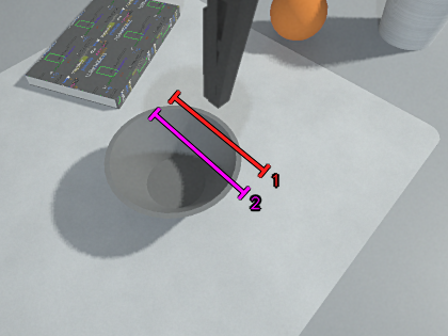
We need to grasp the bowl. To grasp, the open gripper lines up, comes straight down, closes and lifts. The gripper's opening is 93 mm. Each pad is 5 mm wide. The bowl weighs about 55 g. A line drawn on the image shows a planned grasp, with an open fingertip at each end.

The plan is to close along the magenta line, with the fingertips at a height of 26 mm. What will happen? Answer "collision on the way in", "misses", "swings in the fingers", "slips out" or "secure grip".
secure grip
